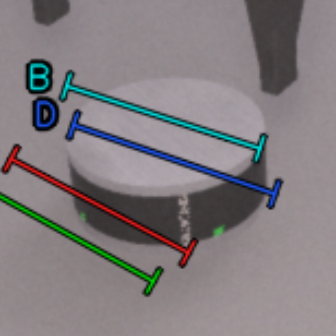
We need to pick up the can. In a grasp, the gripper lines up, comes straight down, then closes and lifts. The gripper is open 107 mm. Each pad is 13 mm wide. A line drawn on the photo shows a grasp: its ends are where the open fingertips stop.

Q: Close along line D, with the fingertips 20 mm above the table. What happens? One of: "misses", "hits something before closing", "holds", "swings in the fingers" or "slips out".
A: holds
